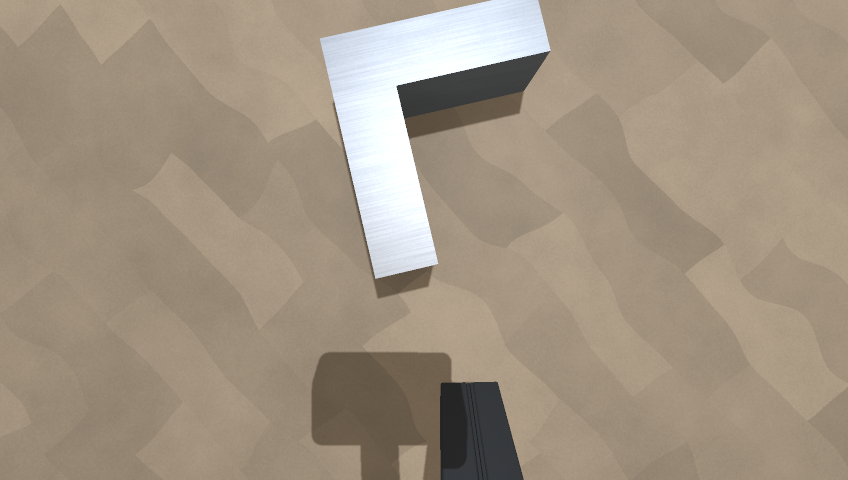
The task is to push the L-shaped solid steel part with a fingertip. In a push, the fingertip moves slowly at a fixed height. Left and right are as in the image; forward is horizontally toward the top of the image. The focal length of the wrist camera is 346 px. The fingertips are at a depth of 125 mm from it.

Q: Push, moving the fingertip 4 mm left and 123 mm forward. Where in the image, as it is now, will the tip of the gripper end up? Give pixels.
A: (455, 58)

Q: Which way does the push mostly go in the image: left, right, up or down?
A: up

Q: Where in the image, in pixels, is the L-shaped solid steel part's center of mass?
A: (414, 122)

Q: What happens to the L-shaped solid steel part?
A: It slides, and turns counterclockwise by about 10° (seen from above).

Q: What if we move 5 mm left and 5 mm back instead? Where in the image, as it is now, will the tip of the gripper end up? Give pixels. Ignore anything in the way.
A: (455, 408)

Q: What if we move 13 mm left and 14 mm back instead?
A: (431, 433)
